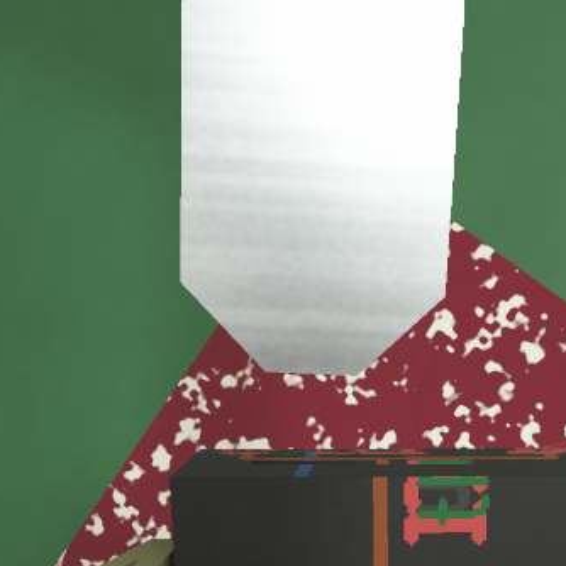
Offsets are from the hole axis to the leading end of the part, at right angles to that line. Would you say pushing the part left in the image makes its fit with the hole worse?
Yes
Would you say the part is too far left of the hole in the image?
Yes
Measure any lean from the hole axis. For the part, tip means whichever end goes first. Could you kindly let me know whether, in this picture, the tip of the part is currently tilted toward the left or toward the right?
The tip is tilted toward the left.
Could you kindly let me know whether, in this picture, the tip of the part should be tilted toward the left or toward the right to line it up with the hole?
The tip should be tilted toward the right.
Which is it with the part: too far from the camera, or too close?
Too close to the camera, 16.4 mm.
